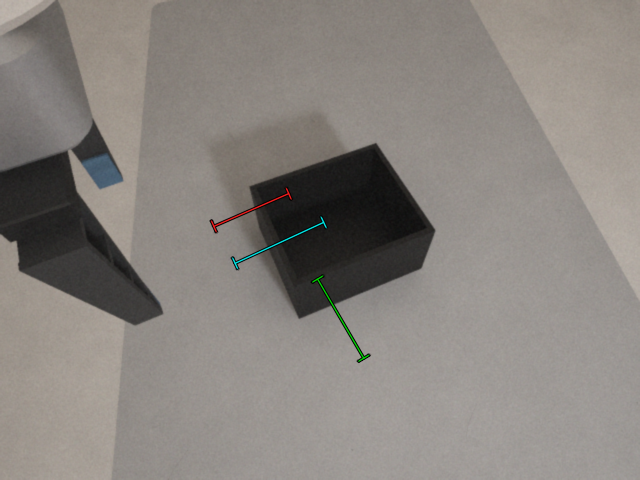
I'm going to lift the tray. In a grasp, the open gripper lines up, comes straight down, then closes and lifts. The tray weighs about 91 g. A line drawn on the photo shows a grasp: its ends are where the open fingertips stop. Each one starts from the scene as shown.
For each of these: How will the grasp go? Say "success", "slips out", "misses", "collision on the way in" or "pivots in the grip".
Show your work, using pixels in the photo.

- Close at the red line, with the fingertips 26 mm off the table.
Open fingertips: [213, 226] and [288, 193]
Way in: a finger hits the tray at [288, 173].
Answer: collision on the way in

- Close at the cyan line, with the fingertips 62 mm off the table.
Open fingertips: [235, 263] and [323, 222]
Way in: clear.
Between the pads: nothing. They close 8 mm short of it.
Answer: misses
